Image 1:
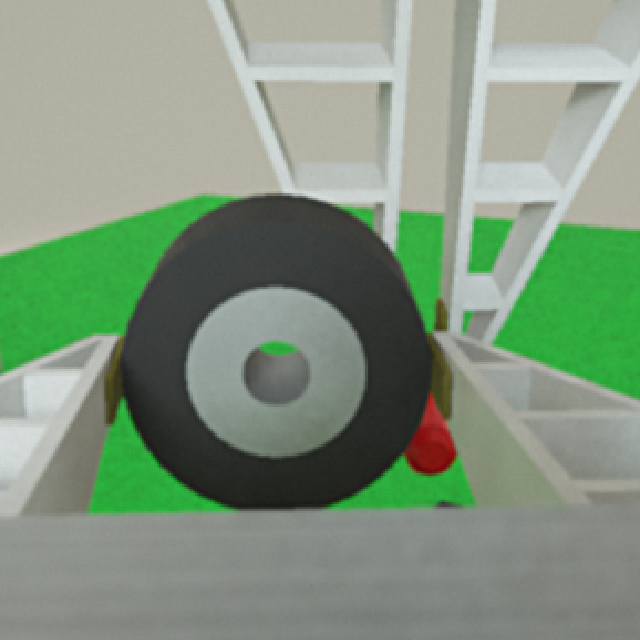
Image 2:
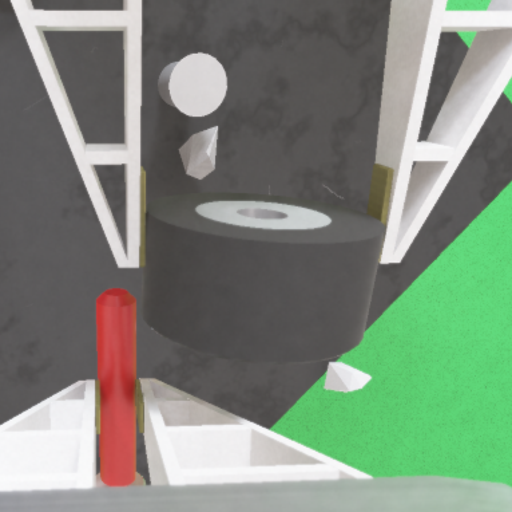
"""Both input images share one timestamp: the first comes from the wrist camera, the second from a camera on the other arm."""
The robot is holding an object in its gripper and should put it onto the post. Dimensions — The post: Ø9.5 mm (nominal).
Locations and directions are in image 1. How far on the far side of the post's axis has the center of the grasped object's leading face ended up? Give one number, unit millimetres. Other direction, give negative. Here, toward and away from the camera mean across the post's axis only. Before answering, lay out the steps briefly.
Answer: Image 1: leading end at [279, 326], post at [433, 455]
Image 2: leading end at [249, 319], post at [115, 292]
Let g be the gap along the axis, d the offset away from image 1's camera, and s the offset to the right in image 1
s ≈ -18.9 mm
In image 1 it looks -27.7 mm out along the axis: 0.45 g + 0.89 d + 0.1 s = -27.7
In image 2 it looks -5.8 mm out along the axis: 0.94 g + 0.31 d - 0.1 s = -5.8
Solving: g = 1.7 mm, d = -29.8 mm
=> -29.8
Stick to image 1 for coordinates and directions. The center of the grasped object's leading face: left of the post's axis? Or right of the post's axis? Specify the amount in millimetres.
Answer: left, 18.9 mm
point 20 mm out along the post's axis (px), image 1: [455, 512]
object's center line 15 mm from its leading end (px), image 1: [277, 358]
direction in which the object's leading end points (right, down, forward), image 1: [0.00, -0.25, 0.97]
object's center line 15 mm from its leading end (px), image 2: [258, 246]
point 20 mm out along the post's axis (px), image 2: [114, 207]
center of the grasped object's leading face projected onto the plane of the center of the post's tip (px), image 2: [248, 327]
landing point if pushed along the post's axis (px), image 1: [279, 323]
